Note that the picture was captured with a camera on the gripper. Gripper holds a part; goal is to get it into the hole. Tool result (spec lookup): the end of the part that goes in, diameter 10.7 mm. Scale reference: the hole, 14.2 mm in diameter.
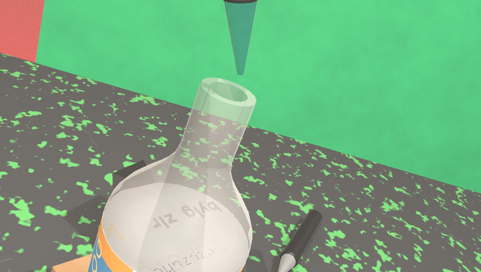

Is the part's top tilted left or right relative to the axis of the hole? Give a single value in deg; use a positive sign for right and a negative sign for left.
-19.3
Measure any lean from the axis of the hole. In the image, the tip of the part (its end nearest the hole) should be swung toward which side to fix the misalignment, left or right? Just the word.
left
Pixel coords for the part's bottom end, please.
(240, 74)
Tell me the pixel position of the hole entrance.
(228, 91)
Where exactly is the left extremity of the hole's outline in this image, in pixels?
(210, 84)
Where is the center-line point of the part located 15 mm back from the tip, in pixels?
(240, 31)
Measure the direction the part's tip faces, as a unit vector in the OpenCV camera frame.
[0.00, 0.88, 0.47]
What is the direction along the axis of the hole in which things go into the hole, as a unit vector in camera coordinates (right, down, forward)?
[-0.33, 0.83, 0.44]
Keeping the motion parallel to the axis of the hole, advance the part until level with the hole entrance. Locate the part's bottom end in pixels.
(233, 93)
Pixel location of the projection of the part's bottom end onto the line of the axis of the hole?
(235, 72)
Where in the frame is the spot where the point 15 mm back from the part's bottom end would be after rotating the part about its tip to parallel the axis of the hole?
(255, 34)
